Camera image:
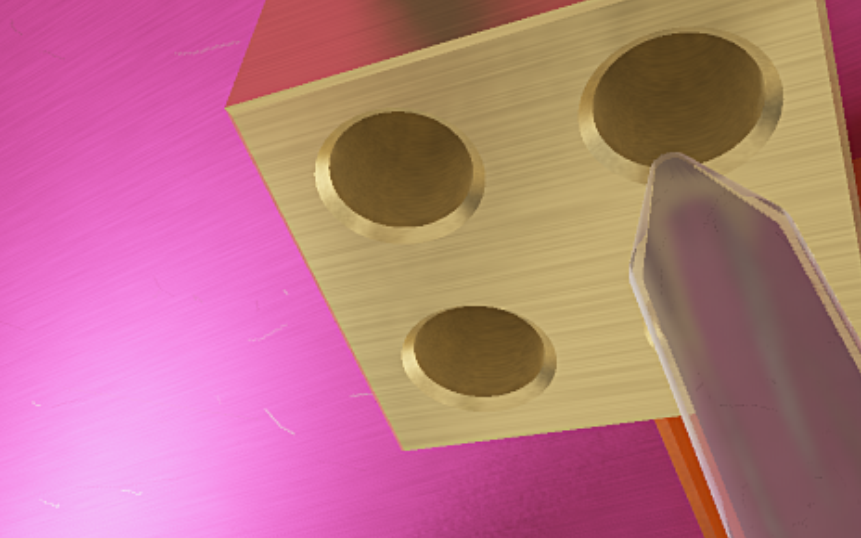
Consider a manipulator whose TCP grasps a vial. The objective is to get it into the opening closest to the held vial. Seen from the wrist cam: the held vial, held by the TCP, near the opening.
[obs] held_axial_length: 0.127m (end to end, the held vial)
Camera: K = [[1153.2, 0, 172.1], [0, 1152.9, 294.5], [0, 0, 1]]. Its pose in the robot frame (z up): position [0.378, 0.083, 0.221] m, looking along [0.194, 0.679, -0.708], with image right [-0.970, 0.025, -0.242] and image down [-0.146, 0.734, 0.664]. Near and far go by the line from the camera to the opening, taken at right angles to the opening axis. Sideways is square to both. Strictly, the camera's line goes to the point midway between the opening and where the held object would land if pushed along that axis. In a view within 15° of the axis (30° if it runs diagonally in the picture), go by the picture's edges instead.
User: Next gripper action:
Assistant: Tilt the vial's tail end 12° left and 7° towards the camera, pivoting on its tip. Shift the vial 1.9 mm right and 2.0 mm towards the camera. Then slide it straight in.
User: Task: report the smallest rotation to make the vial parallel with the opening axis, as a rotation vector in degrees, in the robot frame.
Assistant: [2, 13, 0]
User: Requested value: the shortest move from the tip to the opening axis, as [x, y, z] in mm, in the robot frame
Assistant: [-1.1, -2.6, 0.0]
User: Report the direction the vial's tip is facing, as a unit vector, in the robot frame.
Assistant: [0.23, -0.04, -0.97]
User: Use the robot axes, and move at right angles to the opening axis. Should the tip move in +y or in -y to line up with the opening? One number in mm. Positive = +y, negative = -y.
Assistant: -2.6
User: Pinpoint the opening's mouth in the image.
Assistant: (677, 110)
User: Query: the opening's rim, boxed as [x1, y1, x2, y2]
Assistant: [593, 39, 767, 175]
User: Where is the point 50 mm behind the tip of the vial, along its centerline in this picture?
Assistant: (803, 453)
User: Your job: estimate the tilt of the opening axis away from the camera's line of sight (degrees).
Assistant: 34°
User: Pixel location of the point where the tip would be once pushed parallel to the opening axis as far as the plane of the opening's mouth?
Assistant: (664, 124)
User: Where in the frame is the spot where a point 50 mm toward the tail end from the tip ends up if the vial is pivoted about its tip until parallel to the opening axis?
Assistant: (698, 433)
